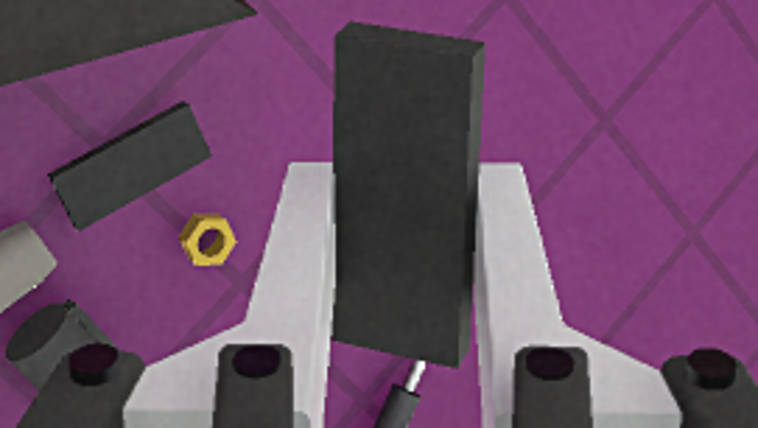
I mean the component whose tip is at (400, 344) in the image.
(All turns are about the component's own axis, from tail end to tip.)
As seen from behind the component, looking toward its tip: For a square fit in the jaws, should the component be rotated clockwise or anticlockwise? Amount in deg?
Anticlockwise, 19 degrees
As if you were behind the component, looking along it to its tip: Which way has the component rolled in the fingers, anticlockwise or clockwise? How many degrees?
Clockwise, 19 degrees
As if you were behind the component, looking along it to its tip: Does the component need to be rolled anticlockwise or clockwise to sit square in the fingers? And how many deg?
Anticlockwise, 19 degrees
